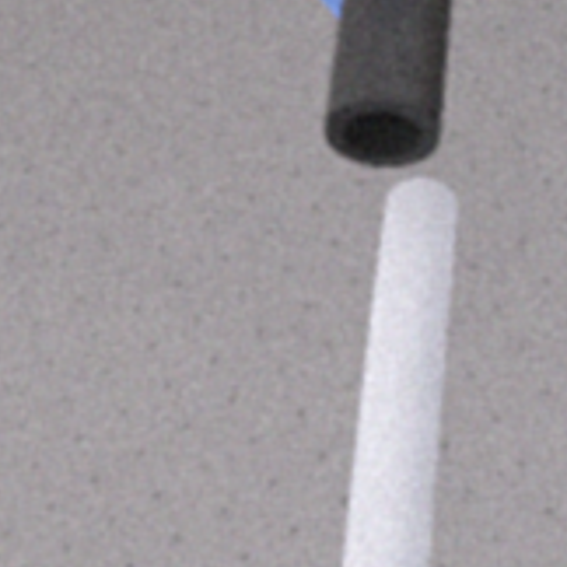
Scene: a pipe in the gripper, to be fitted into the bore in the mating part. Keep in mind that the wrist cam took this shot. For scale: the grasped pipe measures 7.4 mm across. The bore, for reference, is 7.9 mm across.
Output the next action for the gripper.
Tilt the pipe's tail end 11 deg to the far side, pivoting on its tip. Move the pipe 0.47 cm left and 1.05 cm to the near side. Then slide it straight in.
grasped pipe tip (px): [422, 203]
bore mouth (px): [382, 134]
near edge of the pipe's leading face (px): [425, 179]
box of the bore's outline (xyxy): [341, 110, 422, 157]
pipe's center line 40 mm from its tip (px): [389, 524]
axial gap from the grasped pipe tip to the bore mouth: 0.09 cm
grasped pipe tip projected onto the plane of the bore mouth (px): [422, 197]
